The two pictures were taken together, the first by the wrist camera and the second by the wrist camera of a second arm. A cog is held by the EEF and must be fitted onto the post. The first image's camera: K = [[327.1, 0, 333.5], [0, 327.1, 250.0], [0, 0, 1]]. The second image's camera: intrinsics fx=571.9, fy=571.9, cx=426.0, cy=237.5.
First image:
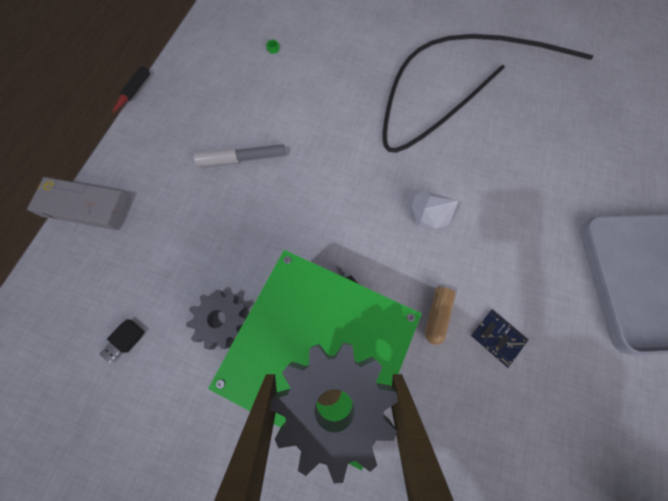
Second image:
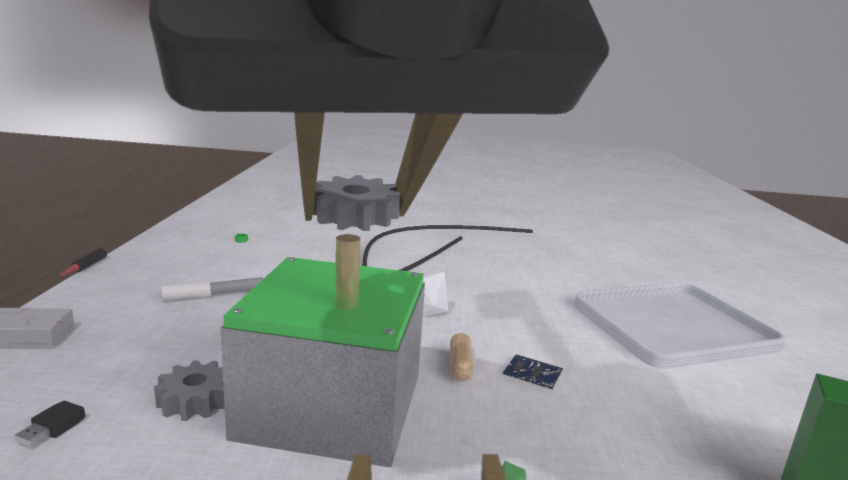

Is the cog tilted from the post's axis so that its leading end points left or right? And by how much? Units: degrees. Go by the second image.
0°
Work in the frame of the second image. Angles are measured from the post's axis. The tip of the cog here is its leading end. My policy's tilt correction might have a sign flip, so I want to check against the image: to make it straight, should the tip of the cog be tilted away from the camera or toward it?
The tip should be tilted toward the camera.
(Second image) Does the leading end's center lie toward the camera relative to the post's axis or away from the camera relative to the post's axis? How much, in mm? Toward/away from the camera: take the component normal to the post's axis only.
toward, 2.6 mm
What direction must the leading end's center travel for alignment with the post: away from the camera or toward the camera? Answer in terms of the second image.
away
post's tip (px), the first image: (326, 389)
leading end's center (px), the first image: (334, 401)
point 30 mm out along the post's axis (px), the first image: (327, 397)
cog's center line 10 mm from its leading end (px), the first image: (334, 407)
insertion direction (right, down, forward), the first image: [-0.03, 0.31, 0.95]
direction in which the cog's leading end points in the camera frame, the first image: [0.00, 0.21, 0.98]
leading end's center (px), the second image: (355, 213)
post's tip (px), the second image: (348, 238)
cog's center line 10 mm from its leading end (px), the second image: (356, 196)
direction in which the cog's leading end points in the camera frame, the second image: [-0.07, 0.91, 0.42]
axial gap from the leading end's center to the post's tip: 15.4 mm
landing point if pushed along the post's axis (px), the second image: (354, 239)
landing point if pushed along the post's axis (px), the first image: (333, 397)
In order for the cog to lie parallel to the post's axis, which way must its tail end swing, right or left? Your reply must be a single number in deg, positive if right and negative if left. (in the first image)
1
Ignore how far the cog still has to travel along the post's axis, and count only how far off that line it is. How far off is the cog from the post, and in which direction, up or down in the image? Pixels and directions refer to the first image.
3.2 mm down
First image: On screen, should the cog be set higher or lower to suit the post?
higher
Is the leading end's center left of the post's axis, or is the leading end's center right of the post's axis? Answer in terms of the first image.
right
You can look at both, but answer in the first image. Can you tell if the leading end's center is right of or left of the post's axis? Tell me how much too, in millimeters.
right, 3.1 mm
